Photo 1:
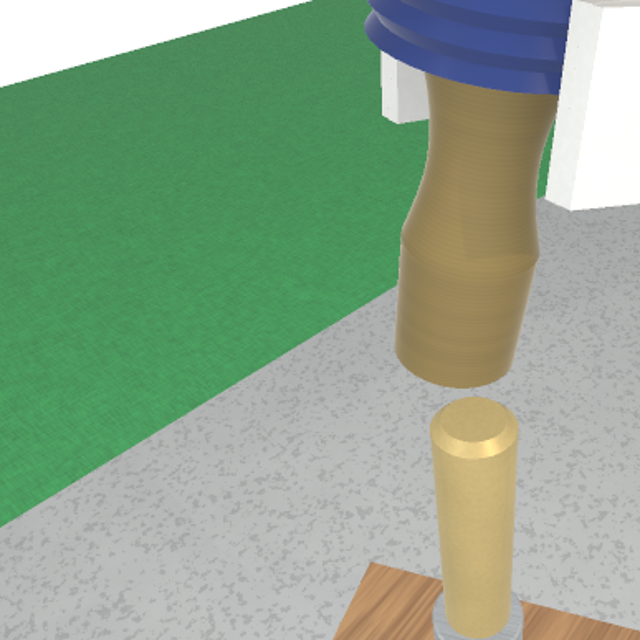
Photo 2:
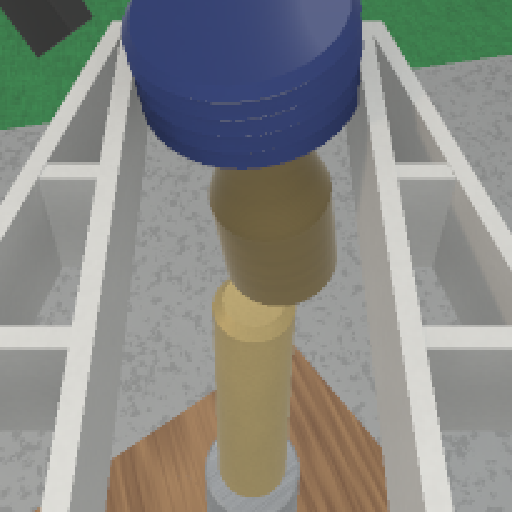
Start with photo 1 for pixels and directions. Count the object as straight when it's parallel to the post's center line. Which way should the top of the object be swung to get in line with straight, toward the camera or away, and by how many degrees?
Away from the camera, 2°

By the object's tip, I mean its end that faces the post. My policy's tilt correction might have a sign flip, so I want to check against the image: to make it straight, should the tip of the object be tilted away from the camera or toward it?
The tip should be tilted toward the camera.

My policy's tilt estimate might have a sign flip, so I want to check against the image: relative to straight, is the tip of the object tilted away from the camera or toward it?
The tip is tilted away from the camera.

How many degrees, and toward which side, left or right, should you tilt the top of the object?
9 degrees, left

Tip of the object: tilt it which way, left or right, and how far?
9° to the right

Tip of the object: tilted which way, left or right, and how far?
9° to the left

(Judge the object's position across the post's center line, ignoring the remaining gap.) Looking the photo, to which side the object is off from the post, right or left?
Left

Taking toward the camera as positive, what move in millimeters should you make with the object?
4 mm

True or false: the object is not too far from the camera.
False

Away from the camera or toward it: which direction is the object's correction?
Toward the camera.
